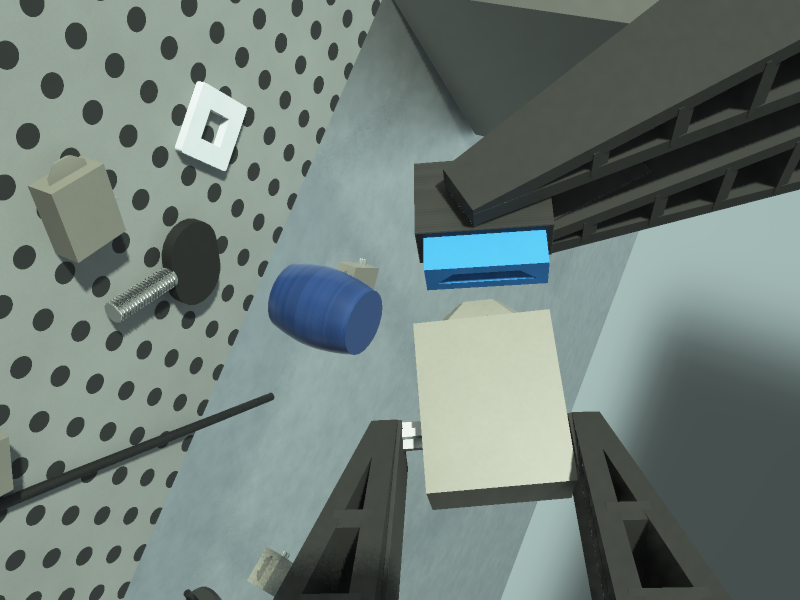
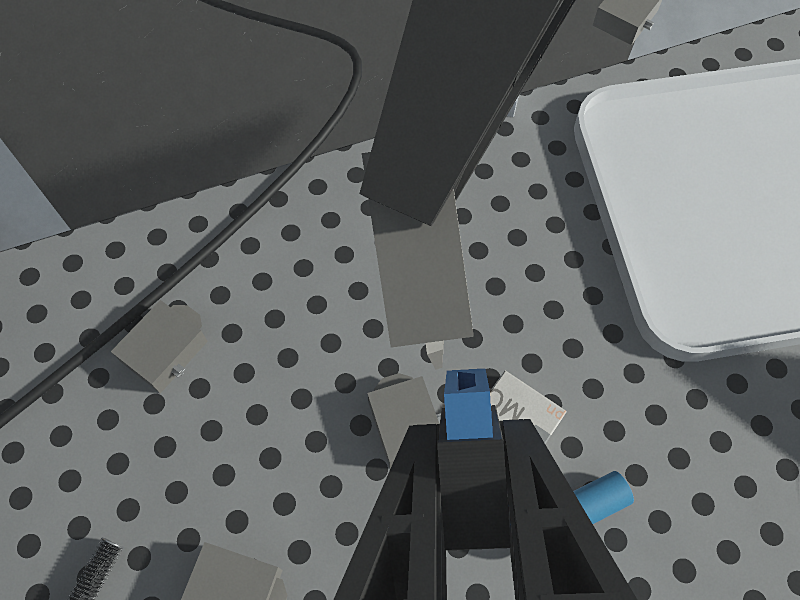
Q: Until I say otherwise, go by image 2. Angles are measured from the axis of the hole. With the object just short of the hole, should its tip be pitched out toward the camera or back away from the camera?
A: Out toward the camera

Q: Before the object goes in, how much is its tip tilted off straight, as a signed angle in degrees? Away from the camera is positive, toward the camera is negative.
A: +3°

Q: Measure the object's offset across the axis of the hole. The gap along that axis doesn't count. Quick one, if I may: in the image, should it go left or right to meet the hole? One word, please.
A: right

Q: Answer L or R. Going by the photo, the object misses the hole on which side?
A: L

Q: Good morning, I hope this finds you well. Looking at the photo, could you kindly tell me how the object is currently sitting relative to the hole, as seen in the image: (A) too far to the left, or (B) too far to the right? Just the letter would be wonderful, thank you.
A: A

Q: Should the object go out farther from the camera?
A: No

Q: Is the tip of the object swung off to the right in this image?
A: Yes.

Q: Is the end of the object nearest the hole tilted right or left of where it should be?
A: right
